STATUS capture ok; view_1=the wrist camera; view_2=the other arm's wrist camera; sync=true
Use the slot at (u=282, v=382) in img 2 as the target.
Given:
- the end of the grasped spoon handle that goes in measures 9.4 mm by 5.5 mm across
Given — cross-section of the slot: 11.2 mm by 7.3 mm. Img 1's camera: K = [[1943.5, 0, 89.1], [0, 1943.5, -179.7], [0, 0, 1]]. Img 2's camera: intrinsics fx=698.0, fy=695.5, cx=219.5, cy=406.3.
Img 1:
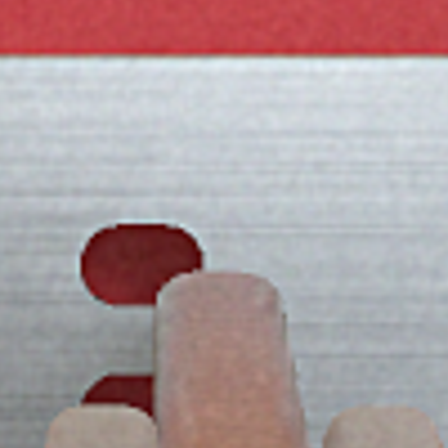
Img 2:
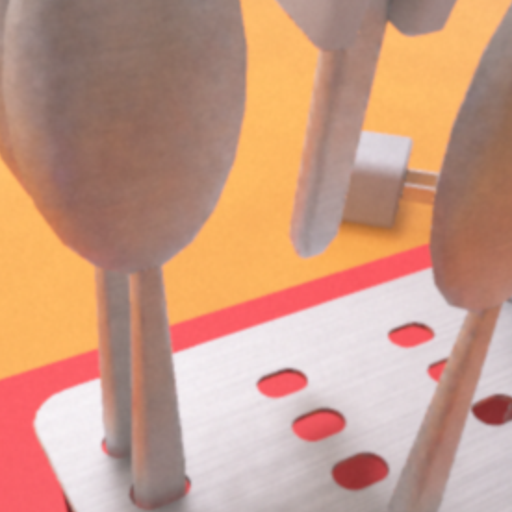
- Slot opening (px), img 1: (142, 265)
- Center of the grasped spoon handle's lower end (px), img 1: (218, 292)
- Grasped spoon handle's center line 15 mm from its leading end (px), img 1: (224, 364)
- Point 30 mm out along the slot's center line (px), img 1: (153, 337)
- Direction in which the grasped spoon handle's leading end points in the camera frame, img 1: [0.04, -0.08, 1.00]
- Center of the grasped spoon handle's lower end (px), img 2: (309, 250)
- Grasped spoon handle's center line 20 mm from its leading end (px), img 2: (329, 151)
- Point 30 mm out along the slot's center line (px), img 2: (297, 256)
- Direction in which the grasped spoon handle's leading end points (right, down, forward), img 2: [-0.05, 0.60, 0.80]
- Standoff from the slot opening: 28 mm
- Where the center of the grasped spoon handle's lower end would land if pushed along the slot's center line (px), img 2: (294, 366)
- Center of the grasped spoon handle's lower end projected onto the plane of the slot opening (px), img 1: (197, 232)
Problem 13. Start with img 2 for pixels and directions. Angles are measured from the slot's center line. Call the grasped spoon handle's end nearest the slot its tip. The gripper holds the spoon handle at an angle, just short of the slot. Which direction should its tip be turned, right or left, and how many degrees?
Right, 3 degrees
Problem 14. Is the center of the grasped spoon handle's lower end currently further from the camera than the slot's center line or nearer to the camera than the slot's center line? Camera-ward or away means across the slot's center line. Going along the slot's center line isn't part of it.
Further
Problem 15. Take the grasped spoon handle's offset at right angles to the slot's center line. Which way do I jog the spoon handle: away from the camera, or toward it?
toward
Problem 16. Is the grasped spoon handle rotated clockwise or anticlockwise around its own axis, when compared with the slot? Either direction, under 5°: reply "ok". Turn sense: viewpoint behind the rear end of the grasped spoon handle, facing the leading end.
ok
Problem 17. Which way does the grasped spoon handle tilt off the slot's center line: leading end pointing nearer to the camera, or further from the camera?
Further
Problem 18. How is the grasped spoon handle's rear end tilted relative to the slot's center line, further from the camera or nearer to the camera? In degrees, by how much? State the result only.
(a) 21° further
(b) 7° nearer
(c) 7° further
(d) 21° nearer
b
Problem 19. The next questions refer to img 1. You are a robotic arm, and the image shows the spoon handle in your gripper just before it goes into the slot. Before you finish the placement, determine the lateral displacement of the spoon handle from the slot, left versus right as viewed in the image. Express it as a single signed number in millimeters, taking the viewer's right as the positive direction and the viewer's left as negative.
+5 mm
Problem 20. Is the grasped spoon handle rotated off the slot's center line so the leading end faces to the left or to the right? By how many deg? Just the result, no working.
2° right
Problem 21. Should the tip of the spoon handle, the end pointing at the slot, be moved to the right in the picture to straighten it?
No
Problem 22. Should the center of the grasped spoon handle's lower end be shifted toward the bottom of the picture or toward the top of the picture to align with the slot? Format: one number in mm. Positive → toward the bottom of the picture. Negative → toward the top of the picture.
3
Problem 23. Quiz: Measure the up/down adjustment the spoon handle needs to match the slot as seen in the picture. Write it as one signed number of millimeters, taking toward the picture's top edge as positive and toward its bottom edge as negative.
-3 mm
